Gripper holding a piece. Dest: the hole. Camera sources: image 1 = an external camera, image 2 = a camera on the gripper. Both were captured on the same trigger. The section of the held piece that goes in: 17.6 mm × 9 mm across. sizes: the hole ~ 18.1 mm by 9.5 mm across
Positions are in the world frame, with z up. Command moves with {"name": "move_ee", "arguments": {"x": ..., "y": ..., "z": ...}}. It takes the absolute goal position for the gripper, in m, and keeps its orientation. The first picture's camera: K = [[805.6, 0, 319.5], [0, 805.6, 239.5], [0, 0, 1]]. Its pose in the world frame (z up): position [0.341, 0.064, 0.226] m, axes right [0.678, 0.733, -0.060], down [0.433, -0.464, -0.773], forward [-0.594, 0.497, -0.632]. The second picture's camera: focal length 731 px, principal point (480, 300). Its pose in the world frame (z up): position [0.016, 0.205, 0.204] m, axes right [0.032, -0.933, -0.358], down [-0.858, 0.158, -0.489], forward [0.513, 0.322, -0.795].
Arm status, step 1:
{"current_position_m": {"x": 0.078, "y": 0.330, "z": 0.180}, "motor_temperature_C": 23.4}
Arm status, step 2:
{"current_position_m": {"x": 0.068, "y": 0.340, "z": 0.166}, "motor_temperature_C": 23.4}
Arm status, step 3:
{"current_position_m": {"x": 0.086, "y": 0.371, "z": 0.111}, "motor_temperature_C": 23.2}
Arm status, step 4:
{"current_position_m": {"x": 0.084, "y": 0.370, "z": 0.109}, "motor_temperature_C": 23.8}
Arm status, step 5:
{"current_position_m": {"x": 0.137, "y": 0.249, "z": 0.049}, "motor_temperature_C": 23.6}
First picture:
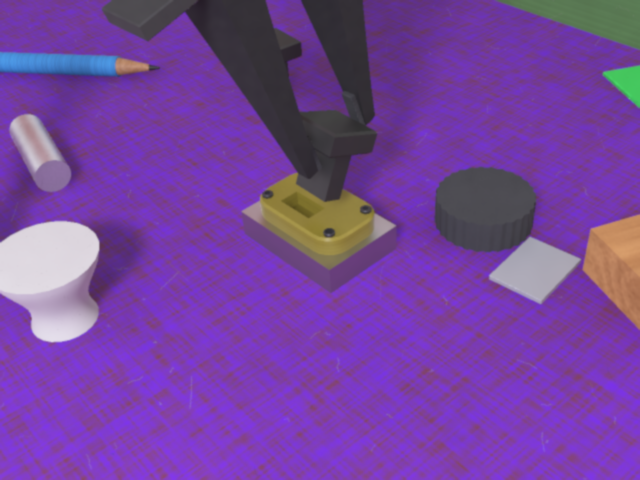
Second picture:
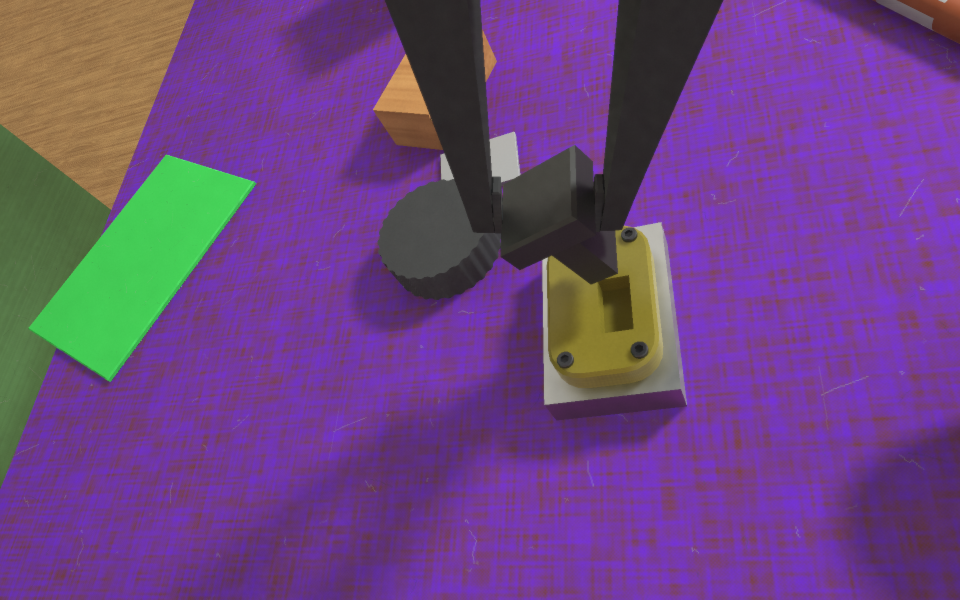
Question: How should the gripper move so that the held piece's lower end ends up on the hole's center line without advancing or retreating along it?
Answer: {"name": "move_ee", "arguments": {"x": 0.127, "y": 0.249, "z": 0.049}}
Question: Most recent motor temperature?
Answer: 23.6 C
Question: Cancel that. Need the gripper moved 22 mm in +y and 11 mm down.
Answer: {"name": "move_ee", "arguments": {"x": 0.137, "y": 0.271, "z": 0.038}}
